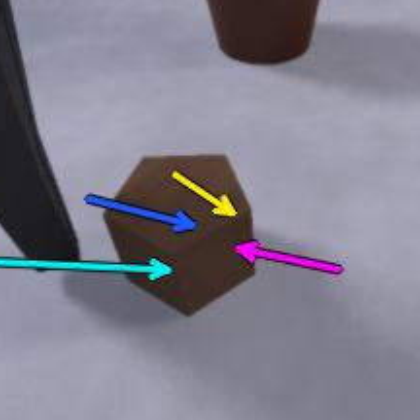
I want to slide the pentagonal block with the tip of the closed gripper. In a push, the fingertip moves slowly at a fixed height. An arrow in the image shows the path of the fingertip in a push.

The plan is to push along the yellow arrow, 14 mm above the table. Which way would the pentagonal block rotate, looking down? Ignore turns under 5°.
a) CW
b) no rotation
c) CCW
a
